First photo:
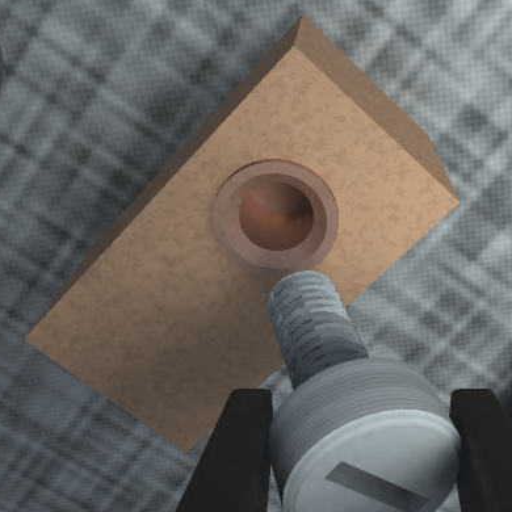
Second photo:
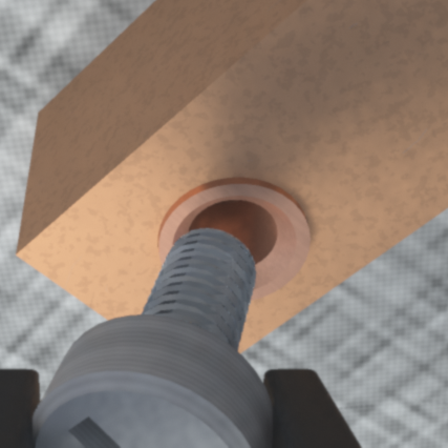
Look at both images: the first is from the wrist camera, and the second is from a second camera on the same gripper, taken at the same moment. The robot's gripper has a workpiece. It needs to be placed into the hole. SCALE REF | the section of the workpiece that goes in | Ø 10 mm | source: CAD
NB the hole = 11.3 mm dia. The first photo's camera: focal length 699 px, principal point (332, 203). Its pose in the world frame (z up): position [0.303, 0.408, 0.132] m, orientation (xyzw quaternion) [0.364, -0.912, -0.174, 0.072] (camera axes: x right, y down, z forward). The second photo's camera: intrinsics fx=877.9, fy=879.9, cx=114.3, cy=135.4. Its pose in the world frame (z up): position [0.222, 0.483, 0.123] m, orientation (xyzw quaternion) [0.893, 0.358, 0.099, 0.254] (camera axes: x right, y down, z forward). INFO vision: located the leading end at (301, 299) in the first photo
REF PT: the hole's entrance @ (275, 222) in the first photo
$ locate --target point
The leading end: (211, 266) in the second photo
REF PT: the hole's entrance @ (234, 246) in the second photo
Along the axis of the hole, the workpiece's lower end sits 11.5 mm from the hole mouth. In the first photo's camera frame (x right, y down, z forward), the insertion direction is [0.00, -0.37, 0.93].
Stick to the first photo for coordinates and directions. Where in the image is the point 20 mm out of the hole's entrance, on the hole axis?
(263, 287)
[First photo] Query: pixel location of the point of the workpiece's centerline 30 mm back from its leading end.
(373, 474)
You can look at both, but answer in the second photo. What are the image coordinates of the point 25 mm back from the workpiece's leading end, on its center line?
(158, 420)
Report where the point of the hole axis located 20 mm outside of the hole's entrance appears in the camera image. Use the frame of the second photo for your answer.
(255, 367)
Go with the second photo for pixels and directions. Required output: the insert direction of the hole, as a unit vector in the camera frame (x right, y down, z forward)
[0.00, -0.52, 0.85]
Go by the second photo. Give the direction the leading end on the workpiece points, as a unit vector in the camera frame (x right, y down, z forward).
[0.28, -0.39, 0.88]
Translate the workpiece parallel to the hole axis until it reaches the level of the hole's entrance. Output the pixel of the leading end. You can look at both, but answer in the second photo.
(203, 203)
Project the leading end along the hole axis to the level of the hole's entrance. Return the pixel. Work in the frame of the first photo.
(304, 261)
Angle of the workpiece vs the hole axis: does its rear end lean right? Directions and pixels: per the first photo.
yes
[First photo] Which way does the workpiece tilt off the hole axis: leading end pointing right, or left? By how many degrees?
left, 16.7°
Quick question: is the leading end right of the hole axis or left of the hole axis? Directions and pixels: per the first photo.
right
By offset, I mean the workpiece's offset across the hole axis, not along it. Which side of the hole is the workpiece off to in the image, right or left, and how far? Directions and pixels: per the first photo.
Right, 5.0 mm
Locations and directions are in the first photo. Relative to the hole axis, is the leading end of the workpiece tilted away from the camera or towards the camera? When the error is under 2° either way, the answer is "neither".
towards
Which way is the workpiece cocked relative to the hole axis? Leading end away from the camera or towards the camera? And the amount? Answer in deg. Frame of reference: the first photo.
towards, 5.5°
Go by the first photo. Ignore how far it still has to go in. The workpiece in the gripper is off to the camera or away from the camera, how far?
Away from the camera, 5.8 mm.
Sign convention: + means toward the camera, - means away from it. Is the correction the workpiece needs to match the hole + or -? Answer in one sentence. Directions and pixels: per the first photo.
The correction is +.
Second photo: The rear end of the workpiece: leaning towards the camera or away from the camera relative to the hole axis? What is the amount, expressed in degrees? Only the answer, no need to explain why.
towards, 10.6°
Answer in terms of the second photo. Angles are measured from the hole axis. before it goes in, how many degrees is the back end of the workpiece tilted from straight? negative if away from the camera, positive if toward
+10.6°
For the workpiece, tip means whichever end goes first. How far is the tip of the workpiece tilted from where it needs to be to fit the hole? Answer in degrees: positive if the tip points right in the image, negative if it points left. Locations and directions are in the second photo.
+14.1°
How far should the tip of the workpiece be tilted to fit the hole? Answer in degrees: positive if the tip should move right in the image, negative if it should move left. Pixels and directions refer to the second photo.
-14.1°
